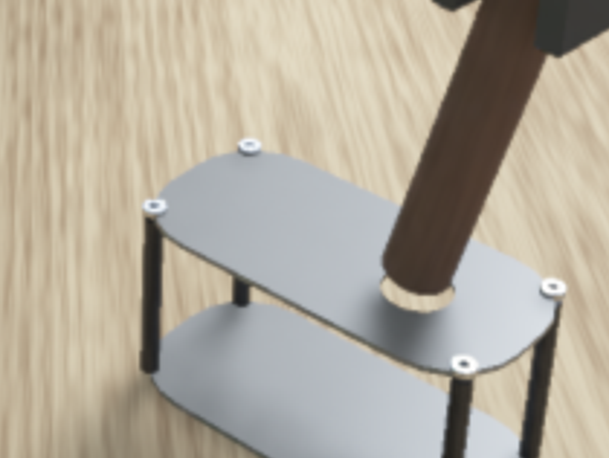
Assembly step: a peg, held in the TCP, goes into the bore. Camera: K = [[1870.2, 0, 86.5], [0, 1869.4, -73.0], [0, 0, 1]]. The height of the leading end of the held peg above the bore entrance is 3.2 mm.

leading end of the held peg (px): (414,273)
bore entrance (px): (417,288)
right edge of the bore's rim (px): (455,293)
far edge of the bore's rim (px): (420,266)
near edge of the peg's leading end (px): (411,293)
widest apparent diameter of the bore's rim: 76 px
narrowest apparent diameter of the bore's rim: 44 px
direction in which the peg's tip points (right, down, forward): [-0.18, 0.80, 0.58]
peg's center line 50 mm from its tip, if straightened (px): (434,79)
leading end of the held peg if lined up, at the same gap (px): (419,276)
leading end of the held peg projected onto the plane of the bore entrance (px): (413,285)
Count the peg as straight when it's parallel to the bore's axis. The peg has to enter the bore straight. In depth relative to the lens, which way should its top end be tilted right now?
Away from the lens
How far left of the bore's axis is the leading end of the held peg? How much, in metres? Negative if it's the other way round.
0.0010
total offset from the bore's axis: 0.0012 m
